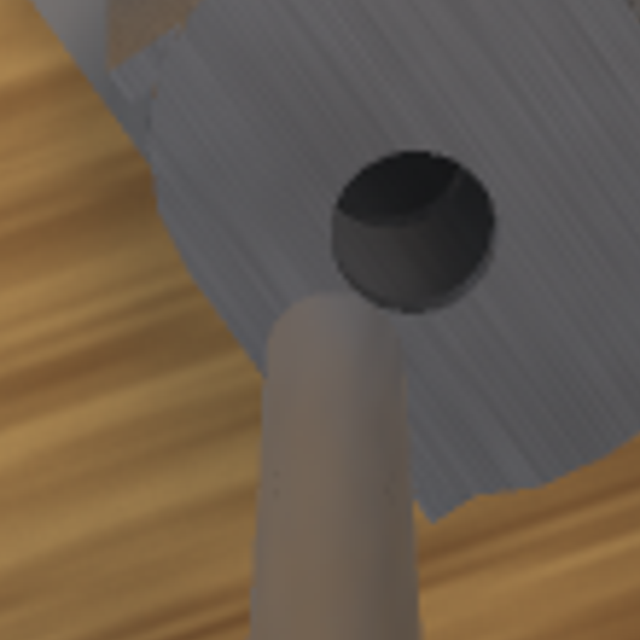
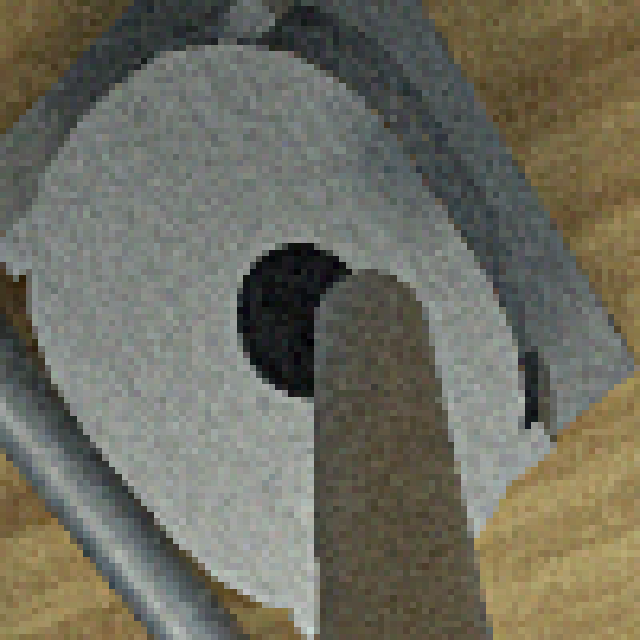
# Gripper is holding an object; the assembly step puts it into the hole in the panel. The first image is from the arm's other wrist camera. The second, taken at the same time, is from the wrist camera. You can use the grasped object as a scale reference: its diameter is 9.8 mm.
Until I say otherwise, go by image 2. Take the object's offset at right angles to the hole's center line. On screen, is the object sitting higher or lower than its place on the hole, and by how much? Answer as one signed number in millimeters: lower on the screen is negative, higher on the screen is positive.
+2.7 mm
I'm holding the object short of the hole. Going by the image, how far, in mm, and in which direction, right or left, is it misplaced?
7.4 mm, right
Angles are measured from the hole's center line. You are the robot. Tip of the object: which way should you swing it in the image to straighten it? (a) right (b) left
a
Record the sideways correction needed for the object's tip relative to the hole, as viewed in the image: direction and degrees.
Right, 5°
